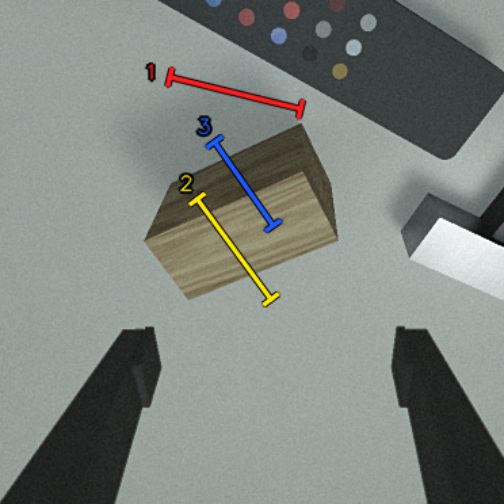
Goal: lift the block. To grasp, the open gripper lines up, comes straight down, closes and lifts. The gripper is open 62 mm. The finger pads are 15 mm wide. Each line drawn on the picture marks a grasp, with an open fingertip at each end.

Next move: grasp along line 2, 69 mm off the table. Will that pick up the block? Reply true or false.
false
